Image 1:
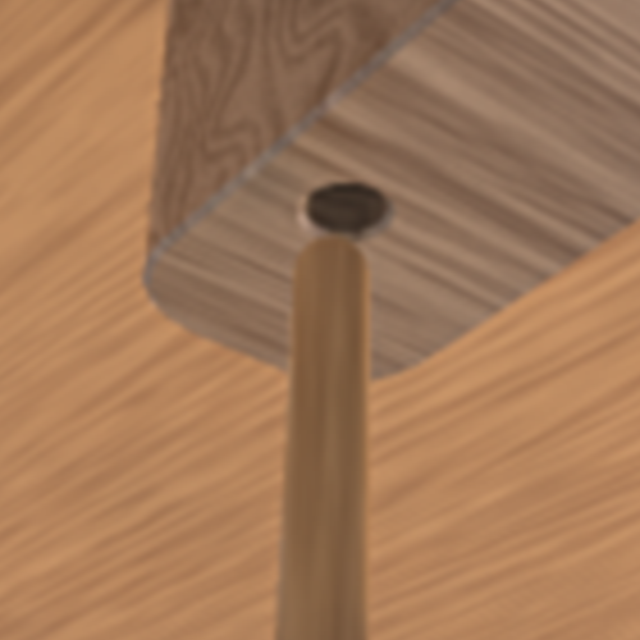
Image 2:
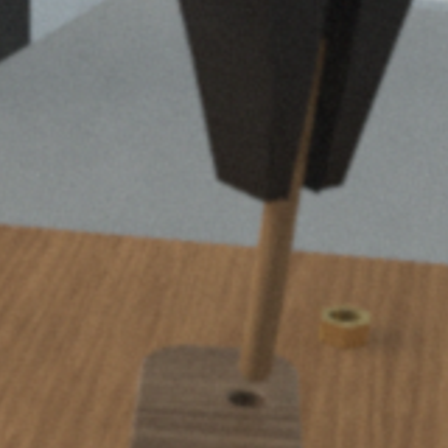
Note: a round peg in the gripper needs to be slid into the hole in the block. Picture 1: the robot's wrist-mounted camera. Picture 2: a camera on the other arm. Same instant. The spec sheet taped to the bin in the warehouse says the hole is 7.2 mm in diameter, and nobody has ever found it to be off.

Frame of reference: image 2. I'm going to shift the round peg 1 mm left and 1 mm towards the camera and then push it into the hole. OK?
Not yet. Tilt the round peg's back end 4° left, pivoting on its tip. Then make that move, and push it straight in.
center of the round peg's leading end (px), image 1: [332, 245]
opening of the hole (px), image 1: [345, 213]
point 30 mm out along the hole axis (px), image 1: [355, 551]
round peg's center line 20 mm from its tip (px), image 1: [327, 454]
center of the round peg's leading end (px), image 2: [253, 380]
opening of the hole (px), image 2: [247, 397]
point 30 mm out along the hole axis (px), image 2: [257, 248]
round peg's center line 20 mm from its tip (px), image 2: [268, 284]
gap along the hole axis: 3 mm
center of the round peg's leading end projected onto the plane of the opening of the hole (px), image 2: [252, 396]
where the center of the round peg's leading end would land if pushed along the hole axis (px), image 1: [331, 213]
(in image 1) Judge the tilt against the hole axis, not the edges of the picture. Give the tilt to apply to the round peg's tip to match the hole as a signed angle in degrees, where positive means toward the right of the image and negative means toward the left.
-2°
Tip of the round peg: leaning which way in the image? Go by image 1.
Right
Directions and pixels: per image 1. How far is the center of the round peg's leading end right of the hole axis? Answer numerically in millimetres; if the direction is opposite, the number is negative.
-1
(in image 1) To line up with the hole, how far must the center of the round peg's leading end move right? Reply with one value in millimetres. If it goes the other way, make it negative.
1
